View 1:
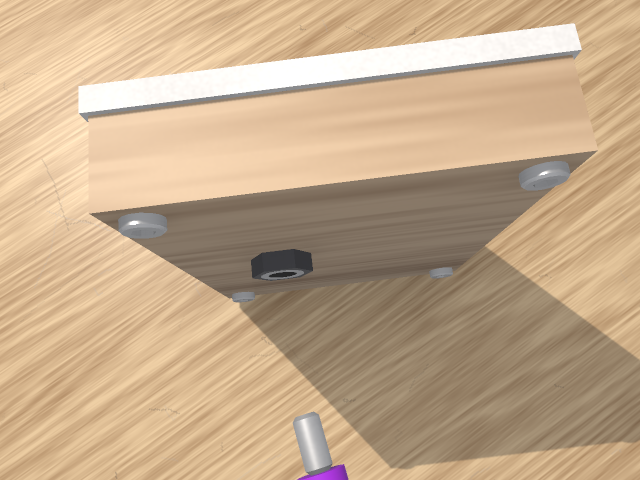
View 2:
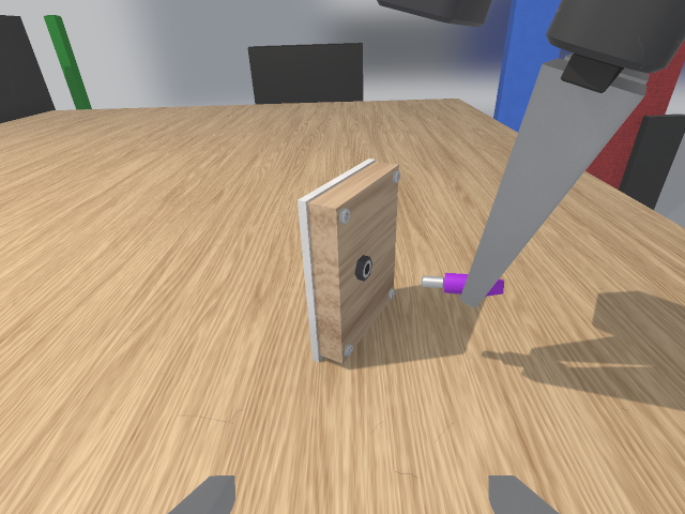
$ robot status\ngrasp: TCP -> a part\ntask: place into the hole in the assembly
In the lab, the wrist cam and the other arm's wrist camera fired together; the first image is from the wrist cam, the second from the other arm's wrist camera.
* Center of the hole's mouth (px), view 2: (367, 269)
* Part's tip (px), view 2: (421, 281)
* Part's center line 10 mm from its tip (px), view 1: (318, 466)
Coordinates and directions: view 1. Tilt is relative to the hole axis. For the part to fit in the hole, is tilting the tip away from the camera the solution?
No
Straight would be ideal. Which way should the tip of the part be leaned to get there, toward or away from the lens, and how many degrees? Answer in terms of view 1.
Toward the lens, 7°
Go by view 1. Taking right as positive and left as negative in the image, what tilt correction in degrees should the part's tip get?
10°
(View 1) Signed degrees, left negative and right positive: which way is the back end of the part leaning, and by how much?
+10°
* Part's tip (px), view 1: (304, 414)
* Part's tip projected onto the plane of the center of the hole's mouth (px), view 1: (290, 273)
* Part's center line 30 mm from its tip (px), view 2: (487, 285)
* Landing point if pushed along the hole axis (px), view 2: (368, 267)
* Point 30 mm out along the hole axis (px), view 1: (297, 421)
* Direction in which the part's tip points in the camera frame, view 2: [-0.94, -0.05, 0.34]
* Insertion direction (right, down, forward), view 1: [-0.12, -0.96, 0.24]
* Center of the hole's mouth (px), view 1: (282, 274)
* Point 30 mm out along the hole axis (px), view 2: (423, 283)
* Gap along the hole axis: 28.8 mm
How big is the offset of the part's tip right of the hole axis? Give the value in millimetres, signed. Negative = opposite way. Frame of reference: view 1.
1.6
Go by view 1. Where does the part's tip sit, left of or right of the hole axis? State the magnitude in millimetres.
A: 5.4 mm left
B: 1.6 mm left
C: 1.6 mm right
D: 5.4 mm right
C
